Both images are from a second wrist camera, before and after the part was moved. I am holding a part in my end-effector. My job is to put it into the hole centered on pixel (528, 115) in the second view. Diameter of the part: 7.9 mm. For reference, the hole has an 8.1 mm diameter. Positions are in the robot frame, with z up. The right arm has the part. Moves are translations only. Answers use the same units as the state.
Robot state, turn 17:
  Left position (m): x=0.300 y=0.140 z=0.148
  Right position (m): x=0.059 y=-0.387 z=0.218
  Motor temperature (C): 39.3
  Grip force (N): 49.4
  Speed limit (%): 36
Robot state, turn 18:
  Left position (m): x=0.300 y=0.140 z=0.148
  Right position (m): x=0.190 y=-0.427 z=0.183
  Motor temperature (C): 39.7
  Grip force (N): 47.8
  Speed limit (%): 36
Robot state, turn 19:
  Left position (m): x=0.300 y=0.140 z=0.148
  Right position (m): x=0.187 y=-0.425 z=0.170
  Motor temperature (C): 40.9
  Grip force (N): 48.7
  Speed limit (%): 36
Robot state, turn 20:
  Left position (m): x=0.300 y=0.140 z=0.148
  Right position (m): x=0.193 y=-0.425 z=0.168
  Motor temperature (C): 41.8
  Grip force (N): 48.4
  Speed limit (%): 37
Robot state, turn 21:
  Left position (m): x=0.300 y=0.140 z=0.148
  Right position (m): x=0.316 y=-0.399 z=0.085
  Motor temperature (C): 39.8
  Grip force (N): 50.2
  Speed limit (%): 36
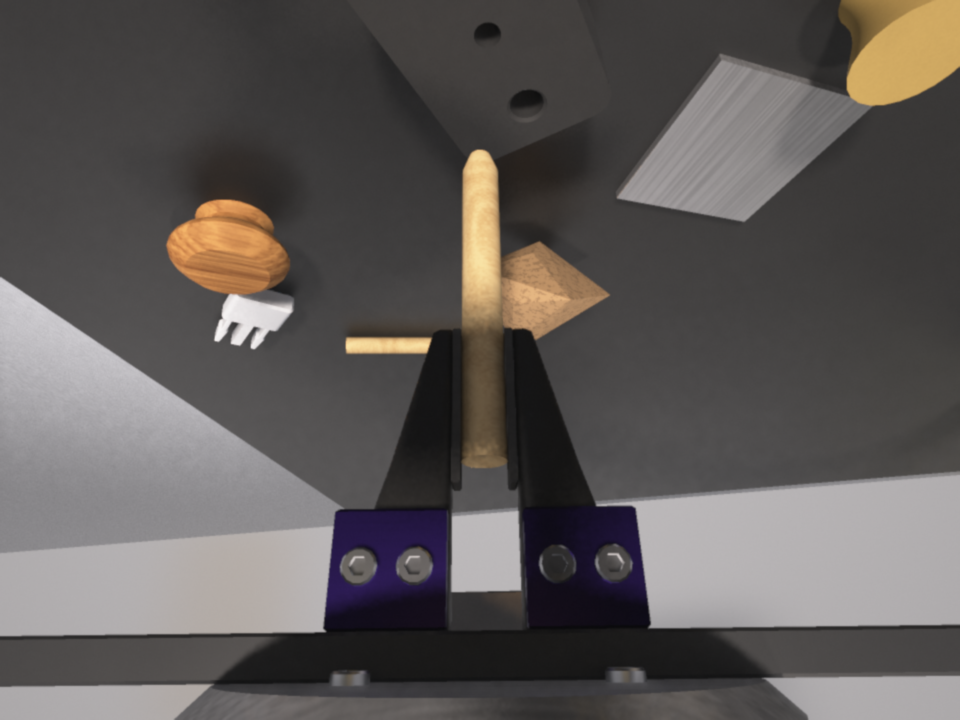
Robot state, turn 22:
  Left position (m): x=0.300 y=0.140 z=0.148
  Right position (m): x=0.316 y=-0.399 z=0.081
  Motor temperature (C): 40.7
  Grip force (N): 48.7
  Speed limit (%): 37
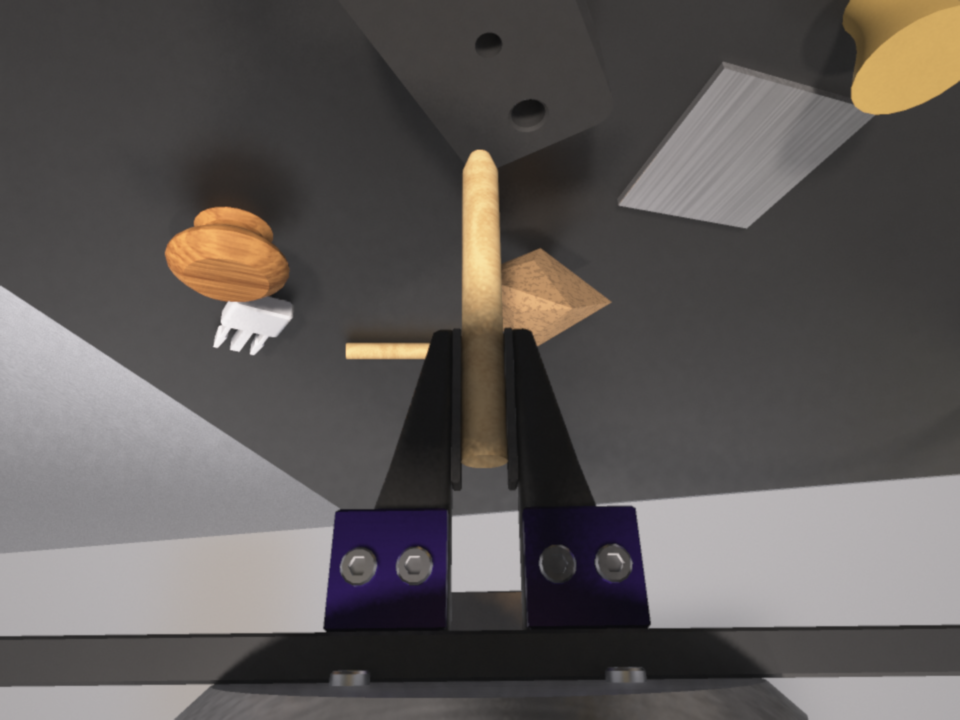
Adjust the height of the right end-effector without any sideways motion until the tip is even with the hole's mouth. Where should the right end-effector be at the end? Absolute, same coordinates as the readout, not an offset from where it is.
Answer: x=0.316 y=-0.399 z=0.070
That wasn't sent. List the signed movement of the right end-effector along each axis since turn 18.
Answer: x=0.126 y=0.028 z=-0.102
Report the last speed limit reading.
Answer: 37%
